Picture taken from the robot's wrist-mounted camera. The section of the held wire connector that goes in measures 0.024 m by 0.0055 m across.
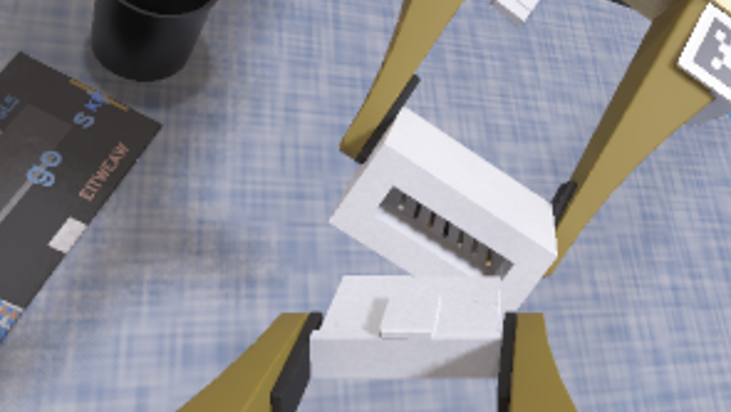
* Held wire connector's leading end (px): [423, 291]
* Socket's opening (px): [444, 239]
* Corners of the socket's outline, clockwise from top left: [393, 185], [514, 263], [493, 291], [372, 214]
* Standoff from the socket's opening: 12.7 mm
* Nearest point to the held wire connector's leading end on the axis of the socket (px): [437, 272]
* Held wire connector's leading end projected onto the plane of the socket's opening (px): [430, 256]
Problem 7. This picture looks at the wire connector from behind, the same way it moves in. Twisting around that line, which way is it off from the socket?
Counterclockwise.
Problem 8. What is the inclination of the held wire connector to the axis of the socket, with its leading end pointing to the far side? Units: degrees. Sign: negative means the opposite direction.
-2
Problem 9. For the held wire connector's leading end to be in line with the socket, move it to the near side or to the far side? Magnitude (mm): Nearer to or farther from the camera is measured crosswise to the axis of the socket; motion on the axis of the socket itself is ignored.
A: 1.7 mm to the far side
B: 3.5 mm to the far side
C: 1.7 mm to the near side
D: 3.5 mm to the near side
D
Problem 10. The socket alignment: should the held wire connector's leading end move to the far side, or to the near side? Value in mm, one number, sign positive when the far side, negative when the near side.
-3.5
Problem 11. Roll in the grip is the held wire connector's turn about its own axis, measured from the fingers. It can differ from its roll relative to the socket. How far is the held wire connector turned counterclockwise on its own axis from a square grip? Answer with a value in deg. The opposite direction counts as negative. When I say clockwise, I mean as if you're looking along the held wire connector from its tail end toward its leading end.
-1
